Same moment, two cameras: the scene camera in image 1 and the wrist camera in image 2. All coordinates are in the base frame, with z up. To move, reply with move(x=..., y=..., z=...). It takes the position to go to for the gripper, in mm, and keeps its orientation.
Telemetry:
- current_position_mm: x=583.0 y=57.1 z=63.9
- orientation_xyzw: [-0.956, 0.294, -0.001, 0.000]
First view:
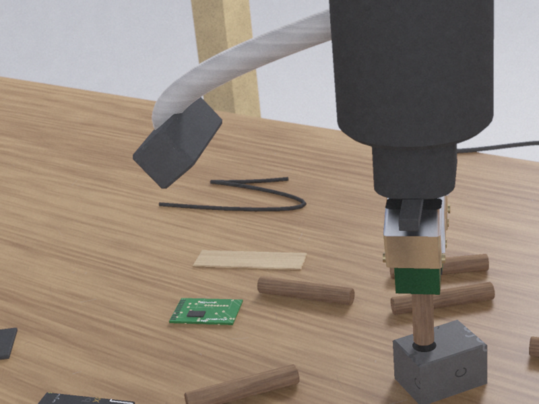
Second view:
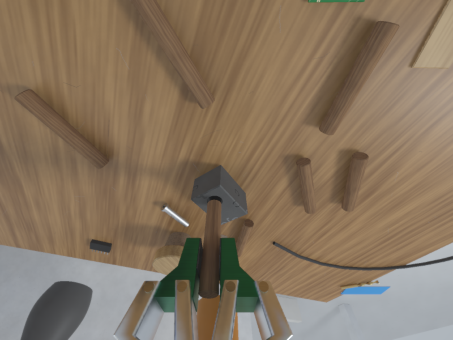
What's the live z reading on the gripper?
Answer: 63.9 mm

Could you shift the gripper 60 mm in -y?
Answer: move(x=583.0, y=-2.9, z=63.9)

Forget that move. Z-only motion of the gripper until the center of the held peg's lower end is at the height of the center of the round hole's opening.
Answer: move(x=583.0, y=57.1, z=60.9)
